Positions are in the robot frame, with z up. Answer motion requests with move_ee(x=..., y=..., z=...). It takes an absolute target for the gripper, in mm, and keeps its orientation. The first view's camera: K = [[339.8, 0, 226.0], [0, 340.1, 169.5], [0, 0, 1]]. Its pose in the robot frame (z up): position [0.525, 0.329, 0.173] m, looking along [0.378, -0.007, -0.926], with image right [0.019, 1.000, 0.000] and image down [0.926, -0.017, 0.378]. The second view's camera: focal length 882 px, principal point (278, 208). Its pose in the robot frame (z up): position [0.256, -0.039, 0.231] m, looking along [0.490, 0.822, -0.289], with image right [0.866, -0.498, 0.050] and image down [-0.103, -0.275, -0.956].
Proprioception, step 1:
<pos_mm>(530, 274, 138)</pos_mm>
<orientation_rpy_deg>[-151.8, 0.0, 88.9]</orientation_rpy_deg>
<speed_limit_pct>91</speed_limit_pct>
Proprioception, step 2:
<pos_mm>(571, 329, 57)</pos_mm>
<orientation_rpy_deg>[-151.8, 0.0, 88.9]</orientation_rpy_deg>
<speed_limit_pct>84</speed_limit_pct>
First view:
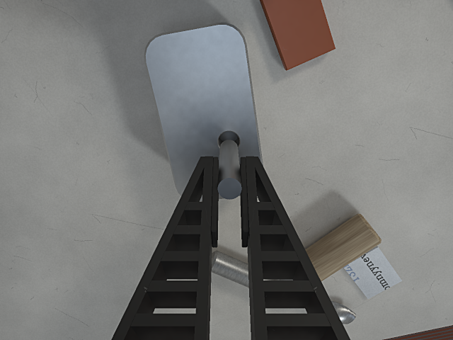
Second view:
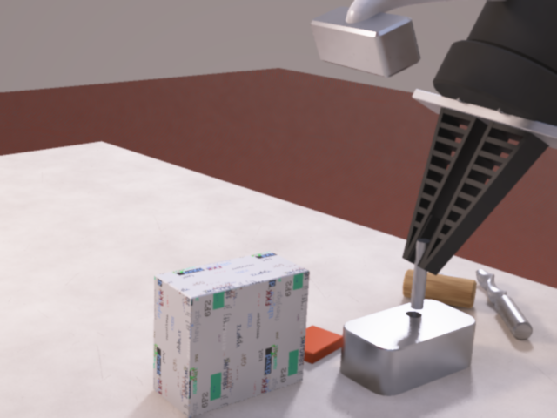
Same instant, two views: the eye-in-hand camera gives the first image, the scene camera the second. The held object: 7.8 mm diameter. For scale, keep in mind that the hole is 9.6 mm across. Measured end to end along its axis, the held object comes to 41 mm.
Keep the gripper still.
move_ee(x=571, y=329, z=57)
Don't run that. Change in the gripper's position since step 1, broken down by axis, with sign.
(41, 55, -81)
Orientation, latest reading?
[-151.8, 0.0, 88.9]
